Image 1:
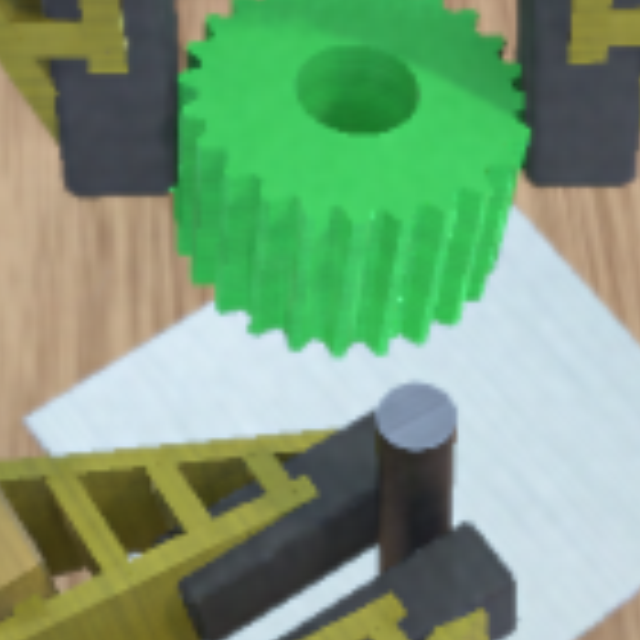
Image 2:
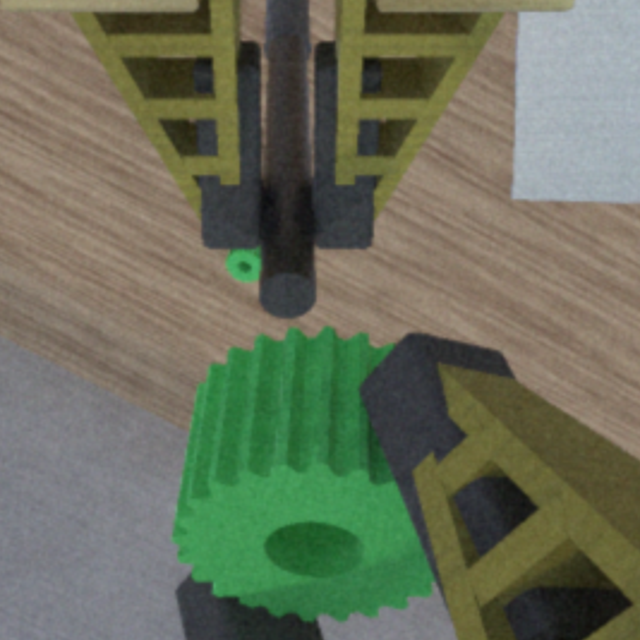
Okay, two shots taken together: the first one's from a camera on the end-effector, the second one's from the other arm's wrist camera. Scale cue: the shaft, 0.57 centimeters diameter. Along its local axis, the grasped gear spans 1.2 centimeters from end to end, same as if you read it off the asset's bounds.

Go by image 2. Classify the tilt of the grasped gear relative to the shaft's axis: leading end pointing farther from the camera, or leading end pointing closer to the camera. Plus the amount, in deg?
Closer, 5 deg
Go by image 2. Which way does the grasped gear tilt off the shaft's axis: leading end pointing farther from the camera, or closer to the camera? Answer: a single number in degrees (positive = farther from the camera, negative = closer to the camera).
-5
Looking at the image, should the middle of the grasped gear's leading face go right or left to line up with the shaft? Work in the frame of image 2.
Left
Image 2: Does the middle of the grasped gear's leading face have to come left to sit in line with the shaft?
Yes
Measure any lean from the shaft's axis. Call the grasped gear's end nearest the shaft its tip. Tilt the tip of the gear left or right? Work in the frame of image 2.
Left
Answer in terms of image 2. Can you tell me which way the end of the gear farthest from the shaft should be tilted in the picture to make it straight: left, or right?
Right
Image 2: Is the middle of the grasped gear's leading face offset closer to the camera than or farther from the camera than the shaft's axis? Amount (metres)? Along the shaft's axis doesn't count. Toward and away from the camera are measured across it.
Closer, 0.004 m
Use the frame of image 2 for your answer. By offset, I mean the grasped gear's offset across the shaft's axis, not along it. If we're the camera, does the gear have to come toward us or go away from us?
away from us
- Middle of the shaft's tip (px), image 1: [416, 415]
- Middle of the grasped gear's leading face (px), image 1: [337, 227]
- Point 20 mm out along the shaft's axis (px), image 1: [420, 228]
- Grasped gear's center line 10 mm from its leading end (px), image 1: [353, 113]
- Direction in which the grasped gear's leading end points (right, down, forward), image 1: [-0.11, 0.62, 0.77]
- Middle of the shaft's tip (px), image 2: [287, 296]
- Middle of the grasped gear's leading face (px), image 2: [321, 415]
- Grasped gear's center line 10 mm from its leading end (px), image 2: [315, 525]
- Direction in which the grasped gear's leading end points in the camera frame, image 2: [0.06, -0.68, 0.73]
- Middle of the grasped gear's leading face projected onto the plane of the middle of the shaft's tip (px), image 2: [315, 260]
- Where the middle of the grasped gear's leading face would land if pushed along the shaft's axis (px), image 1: [342, 417]
